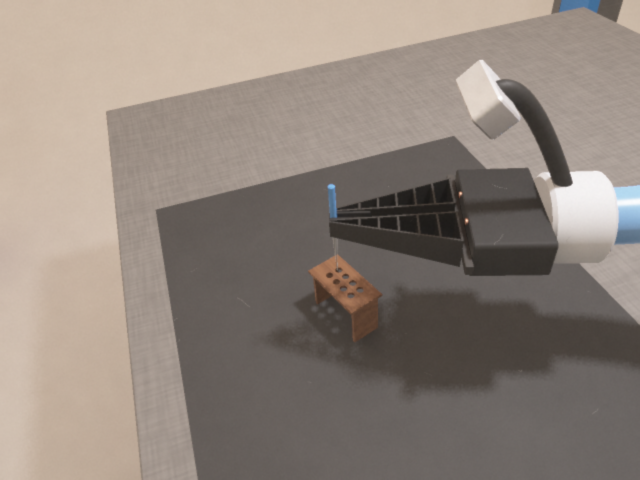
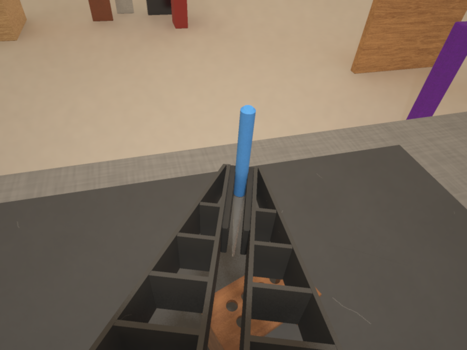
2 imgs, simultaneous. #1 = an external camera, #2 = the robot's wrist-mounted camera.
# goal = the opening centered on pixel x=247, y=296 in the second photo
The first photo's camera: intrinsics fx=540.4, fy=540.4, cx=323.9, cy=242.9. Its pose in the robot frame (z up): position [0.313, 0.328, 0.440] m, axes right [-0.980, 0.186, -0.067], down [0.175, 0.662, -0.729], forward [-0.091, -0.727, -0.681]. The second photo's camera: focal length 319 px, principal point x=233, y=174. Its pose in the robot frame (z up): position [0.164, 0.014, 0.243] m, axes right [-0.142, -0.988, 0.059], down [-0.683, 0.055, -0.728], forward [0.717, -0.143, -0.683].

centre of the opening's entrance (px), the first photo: x=343, y=288
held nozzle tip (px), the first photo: x=337, y=270
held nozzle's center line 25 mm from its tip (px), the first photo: x=335, y=250
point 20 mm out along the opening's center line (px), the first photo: x=342, y=274
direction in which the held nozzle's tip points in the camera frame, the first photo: [0.07, 0.73, 0.68]
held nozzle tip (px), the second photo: x=233, y=255
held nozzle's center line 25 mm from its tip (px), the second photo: x=235, y=228
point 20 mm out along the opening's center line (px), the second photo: x=249, y=280
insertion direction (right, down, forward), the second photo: [-0.06, 0.73, 0.68]
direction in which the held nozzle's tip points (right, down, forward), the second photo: [-0.06, 0.73, 0.68]
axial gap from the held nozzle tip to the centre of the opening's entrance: 37.4 mm
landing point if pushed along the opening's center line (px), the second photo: x=229, y=288
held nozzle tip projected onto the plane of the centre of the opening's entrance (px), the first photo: x=339, y=297
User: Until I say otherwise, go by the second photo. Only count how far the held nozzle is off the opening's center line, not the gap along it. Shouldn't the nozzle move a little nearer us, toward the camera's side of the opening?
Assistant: Yes
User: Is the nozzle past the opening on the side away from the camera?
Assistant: Yes
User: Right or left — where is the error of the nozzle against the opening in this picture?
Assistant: Left
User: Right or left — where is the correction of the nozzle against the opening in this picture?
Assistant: Right
